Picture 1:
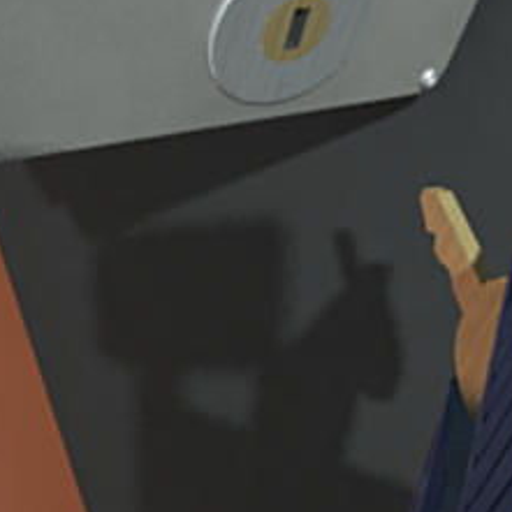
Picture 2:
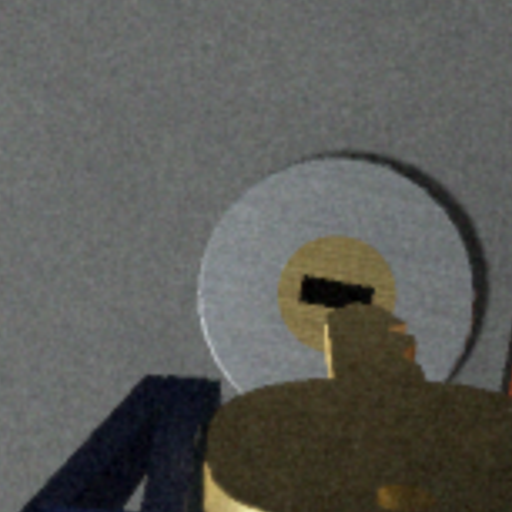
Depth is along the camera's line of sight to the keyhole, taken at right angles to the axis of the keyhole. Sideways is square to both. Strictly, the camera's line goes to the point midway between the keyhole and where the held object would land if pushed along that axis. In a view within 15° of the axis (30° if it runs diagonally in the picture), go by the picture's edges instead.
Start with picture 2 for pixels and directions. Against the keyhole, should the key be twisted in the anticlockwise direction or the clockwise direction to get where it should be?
clockwise

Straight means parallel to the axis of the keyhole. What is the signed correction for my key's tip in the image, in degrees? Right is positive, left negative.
3°

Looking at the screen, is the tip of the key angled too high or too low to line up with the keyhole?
Too high

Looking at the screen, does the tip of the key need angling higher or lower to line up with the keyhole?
Lower

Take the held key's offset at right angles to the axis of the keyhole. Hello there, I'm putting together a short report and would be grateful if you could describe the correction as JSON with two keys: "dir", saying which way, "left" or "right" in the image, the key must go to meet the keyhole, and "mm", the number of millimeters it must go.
{"dir": "left", "mm": 3.2}

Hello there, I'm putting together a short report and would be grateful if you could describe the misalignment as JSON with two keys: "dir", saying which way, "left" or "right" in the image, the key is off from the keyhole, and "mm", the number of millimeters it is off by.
{"dir": "right", "mm": 3.2}

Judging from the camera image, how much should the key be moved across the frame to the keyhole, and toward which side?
3.2 mm toward the left

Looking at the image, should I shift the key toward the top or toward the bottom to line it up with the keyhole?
Shift it toward the bottom of the image.
